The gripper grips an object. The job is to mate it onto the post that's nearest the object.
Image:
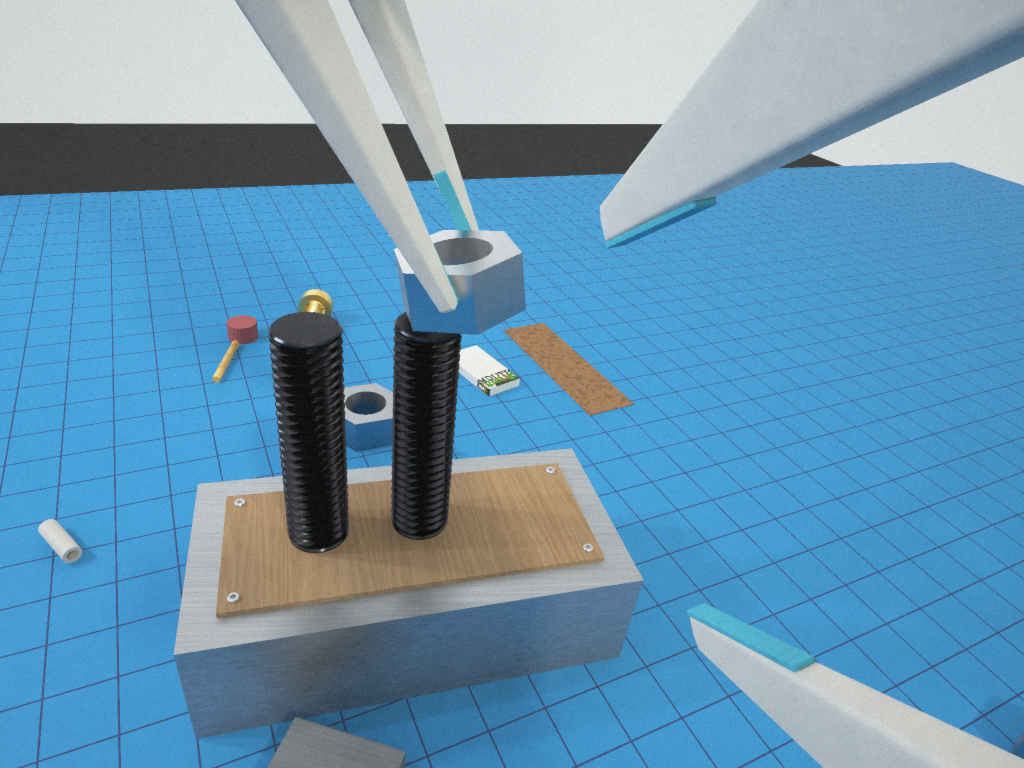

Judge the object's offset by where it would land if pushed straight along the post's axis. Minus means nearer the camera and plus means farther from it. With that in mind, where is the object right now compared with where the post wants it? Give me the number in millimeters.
+1 mm

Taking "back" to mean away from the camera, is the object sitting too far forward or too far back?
too far back

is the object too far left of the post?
no

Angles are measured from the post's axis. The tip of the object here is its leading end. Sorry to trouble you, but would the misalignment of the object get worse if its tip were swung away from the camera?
No

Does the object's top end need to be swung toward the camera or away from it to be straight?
The top end needs to be swung toward the camera.

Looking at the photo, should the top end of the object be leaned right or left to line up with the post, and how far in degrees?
Right, 10°
